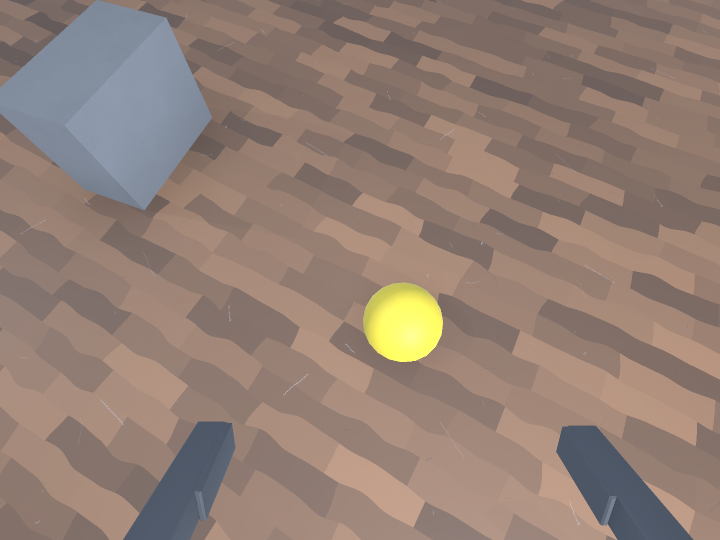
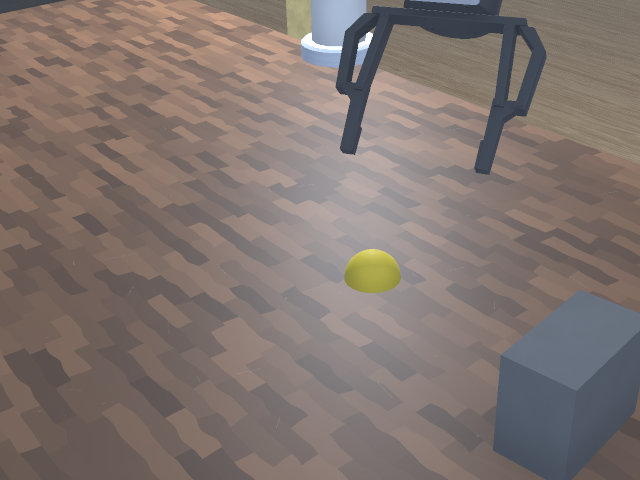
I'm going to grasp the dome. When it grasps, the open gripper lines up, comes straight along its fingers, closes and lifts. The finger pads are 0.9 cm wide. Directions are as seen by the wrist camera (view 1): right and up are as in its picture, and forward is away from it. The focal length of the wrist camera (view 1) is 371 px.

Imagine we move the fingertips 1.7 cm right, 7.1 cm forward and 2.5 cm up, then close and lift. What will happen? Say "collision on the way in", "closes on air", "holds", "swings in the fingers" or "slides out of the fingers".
slides out of the fingers
